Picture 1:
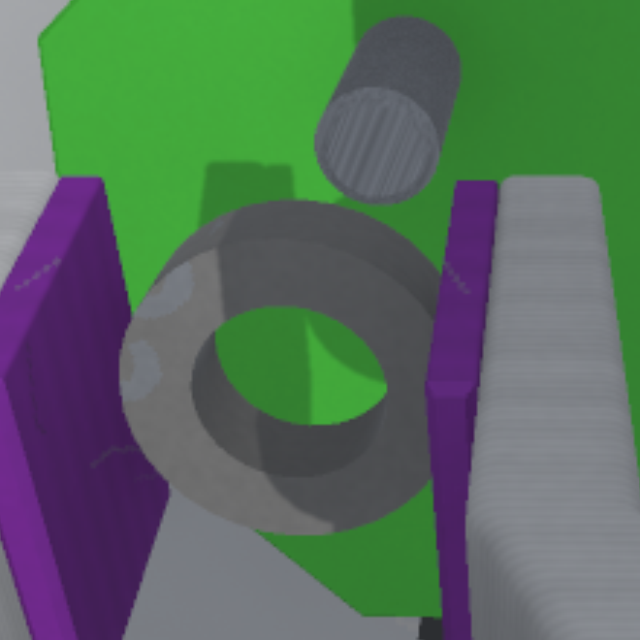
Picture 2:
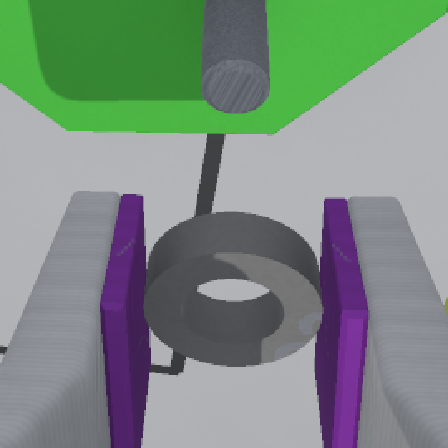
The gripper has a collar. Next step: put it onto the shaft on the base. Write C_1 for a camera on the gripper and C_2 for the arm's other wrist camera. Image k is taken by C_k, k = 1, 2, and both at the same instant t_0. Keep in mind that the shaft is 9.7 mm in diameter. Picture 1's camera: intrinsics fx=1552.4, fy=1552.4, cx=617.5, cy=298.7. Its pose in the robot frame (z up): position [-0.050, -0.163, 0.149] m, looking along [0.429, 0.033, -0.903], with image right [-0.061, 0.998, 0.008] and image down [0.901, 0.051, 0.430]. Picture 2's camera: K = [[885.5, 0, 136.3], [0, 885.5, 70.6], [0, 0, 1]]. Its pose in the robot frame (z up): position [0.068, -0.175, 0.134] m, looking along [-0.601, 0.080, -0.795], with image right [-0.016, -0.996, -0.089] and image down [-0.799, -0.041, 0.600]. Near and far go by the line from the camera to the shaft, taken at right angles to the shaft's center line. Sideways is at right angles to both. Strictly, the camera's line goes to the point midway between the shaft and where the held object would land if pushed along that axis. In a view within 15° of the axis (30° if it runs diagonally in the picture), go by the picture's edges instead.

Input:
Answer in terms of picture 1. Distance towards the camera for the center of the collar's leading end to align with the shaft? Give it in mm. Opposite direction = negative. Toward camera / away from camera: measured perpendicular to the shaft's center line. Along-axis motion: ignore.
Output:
+0.1
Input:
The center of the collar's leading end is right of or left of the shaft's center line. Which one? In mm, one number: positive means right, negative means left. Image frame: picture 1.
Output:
+0.4
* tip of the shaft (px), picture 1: [374, 152]
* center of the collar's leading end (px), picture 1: [308, 345]
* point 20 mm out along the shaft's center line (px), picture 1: [333, 259]
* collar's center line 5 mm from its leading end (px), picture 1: [292, 387]
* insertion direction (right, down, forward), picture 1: [-0.01, -0.43, 0.90]
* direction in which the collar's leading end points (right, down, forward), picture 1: [0.00, -0.43, 0.90]
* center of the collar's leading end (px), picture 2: [232, 269]
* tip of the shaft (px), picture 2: [235, 92]
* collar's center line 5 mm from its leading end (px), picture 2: [232, 306]
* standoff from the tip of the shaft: 31.7 mm
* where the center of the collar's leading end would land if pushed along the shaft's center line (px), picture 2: [232, 90]
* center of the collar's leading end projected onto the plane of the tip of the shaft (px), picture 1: [379, 156]
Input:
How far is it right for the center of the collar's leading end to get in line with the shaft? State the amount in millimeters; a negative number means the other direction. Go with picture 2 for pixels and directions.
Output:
+0.3
